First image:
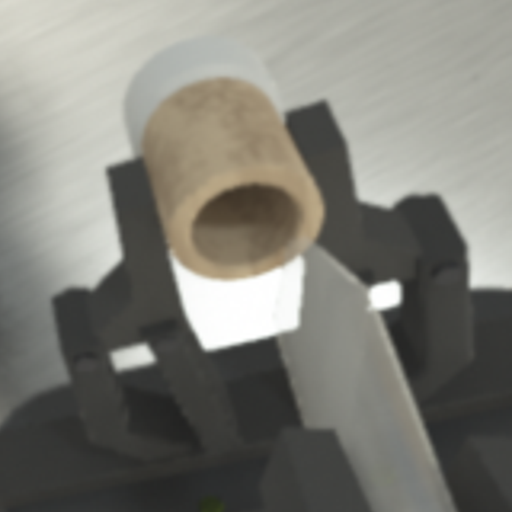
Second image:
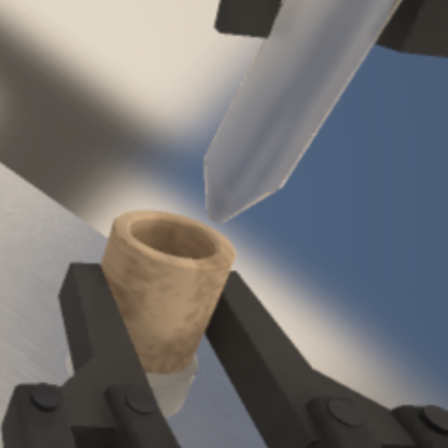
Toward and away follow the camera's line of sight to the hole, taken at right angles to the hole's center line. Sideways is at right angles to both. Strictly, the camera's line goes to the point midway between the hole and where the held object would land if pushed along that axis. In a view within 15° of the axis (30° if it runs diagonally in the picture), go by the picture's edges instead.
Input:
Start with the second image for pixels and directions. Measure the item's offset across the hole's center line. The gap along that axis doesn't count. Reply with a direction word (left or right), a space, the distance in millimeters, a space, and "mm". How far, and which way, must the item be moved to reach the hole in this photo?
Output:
left 5.9 mm
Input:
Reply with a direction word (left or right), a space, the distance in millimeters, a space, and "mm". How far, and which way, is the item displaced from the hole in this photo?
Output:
right 5.9 mm
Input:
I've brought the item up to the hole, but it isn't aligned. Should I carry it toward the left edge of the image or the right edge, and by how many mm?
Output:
The left edge, 5.9 mm
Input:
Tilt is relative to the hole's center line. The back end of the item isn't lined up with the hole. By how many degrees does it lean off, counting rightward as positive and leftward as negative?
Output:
+6°
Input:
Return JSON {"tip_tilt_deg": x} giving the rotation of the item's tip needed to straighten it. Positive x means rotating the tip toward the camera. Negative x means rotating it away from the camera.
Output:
{"tip_tilt_deg": 12}
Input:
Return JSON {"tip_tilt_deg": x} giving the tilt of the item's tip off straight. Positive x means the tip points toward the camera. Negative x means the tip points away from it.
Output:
{"tip_tilt_deg": -12}
